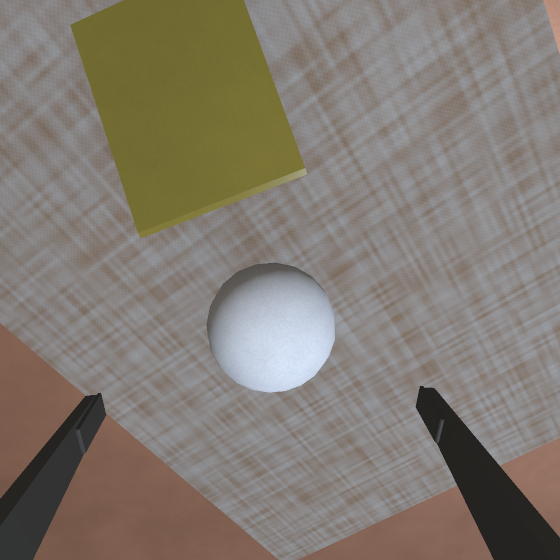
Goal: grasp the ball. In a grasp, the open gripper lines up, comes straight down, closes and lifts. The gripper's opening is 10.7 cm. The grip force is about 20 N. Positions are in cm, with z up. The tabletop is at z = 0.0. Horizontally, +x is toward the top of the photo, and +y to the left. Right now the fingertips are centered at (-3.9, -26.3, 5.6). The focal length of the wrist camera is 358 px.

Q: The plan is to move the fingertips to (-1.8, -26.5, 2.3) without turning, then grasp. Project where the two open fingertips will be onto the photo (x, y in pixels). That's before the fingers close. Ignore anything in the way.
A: (132, 303) and (396, 300)

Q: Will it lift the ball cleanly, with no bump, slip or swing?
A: Yes

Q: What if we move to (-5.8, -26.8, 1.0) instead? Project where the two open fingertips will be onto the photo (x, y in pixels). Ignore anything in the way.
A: (162, 367) and (384, 362)

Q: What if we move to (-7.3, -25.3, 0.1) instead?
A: (140, 381) and (347, 377)

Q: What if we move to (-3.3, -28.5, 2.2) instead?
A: (187, 334) and (437, 330)
